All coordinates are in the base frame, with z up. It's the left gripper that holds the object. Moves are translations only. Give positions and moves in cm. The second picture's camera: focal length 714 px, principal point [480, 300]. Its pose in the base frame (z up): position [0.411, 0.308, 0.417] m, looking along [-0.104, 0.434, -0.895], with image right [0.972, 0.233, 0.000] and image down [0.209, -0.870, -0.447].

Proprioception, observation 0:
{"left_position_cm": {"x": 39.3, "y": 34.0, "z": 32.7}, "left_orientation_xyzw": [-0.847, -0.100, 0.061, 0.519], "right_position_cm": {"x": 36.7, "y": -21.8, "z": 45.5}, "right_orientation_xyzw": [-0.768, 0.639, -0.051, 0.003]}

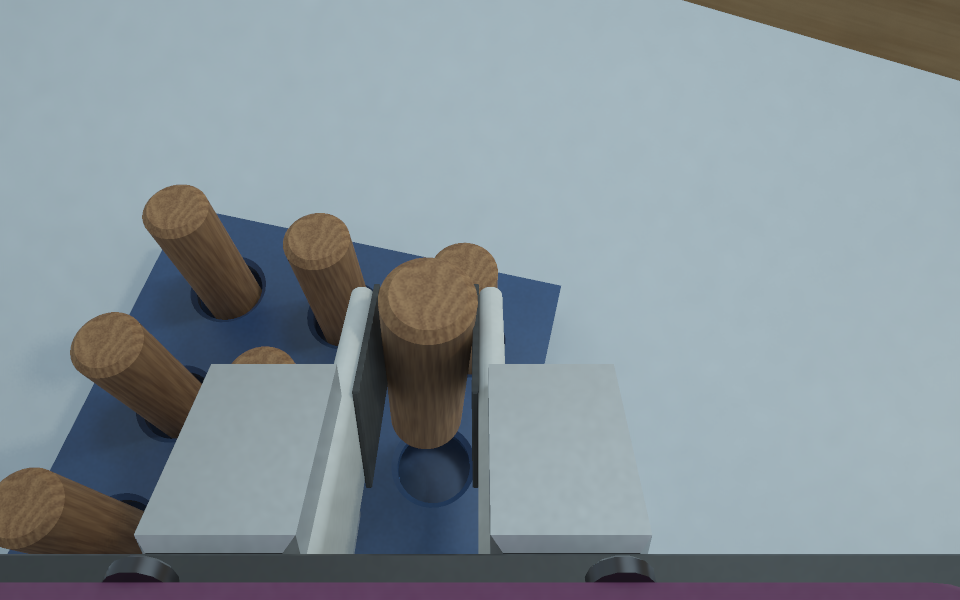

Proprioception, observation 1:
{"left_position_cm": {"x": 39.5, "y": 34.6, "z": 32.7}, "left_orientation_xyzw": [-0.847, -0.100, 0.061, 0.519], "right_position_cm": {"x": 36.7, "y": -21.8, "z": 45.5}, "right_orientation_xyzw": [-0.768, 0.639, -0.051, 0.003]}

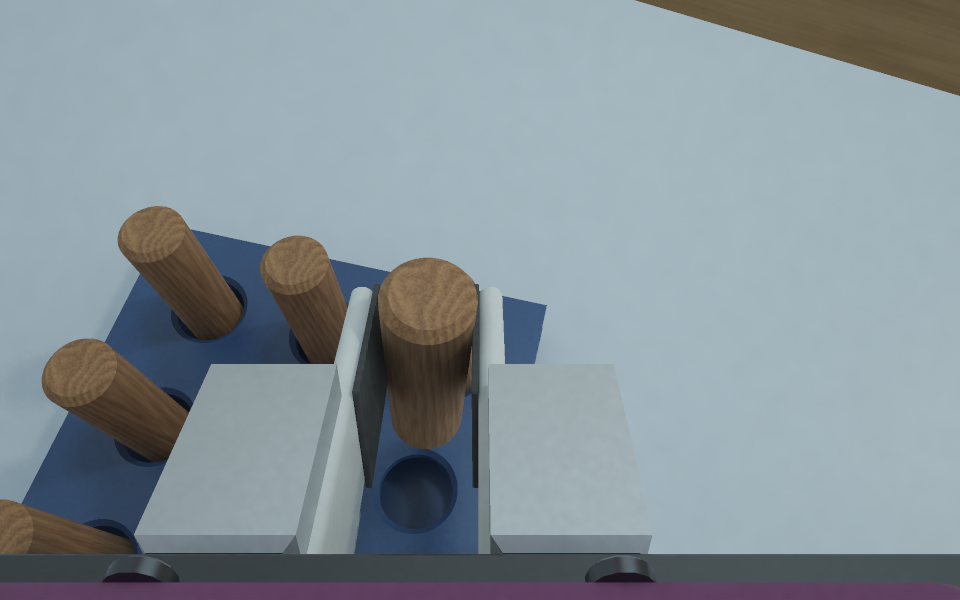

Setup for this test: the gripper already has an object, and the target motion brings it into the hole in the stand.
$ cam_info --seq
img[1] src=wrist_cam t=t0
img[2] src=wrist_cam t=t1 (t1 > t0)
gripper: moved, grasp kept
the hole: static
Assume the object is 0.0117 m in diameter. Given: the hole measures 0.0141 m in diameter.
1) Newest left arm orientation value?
[-0.847, -0.100, 0.061, 0.519]
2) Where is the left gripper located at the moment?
{"x": 39.5, "y": 34.6, "z": 32.7}
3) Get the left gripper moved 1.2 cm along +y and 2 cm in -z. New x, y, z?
{"x": 39.5, "y": 35.8, "z": 30.7}
